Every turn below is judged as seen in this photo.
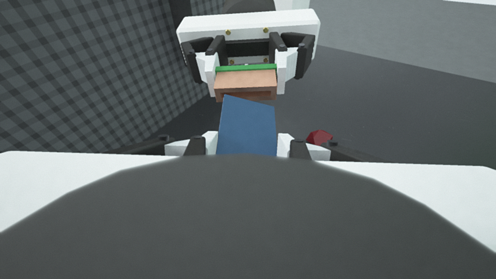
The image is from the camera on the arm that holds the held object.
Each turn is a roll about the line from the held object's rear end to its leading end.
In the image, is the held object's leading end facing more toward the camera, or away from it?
away

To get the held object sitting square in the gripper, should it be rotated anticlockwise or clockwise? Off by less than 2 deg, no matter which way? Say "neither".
anticlockwise

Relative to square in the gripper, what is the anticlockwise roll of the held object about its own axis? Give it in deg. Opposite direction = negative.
-16.2
